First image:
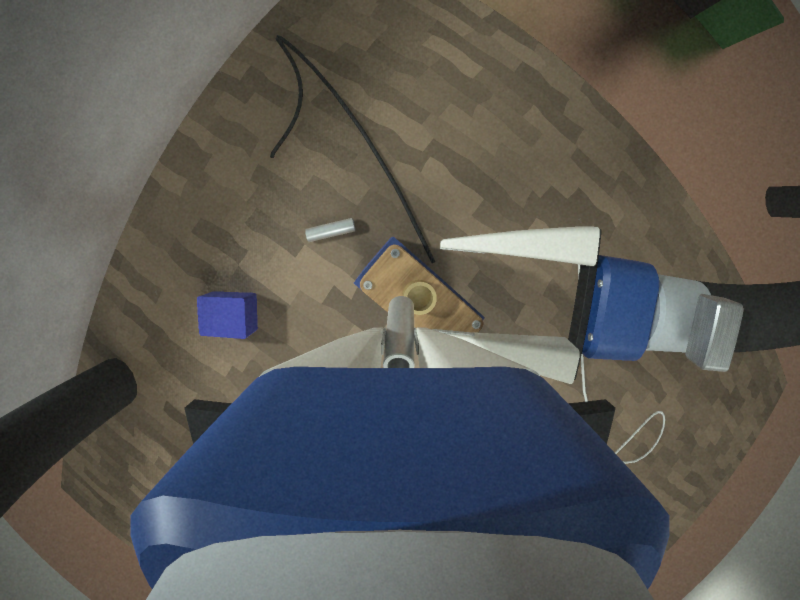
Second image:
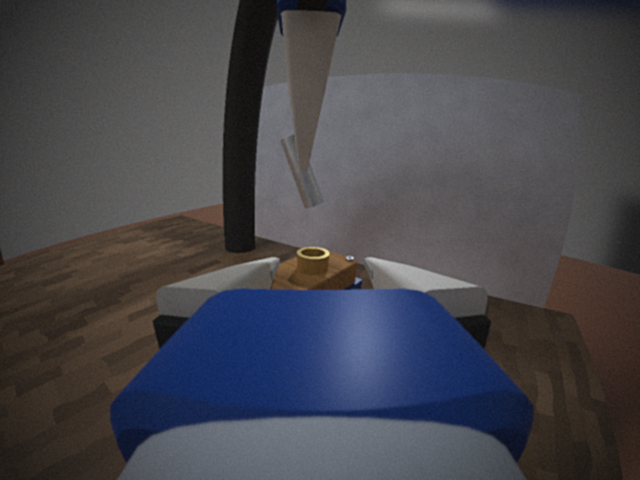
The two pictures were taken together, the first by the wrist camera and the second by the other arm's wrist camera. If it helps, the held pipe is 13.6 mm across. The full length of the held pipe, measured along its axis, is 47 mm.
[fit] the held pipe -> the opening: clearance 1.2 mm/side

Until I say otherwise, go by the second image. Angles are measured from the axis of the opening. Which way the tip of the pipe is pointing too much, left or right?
It points too much to the right.

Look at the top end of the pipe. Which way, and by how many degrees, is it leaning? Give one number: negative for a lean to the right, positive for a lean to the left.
+22°

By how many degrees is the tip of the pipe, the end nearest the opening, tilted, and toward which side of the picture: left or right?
22° to the right

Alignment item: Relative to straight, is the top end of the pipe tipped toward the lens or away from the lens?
The top end is tipped 3° away from the lens.

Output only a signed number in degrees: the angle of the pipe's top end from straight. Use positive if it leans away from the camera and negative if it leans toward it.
3

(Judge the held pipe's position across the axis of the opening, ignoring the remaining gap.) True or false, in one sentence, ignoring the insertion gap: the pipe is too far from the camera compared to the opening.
True, it is too far from the camera.
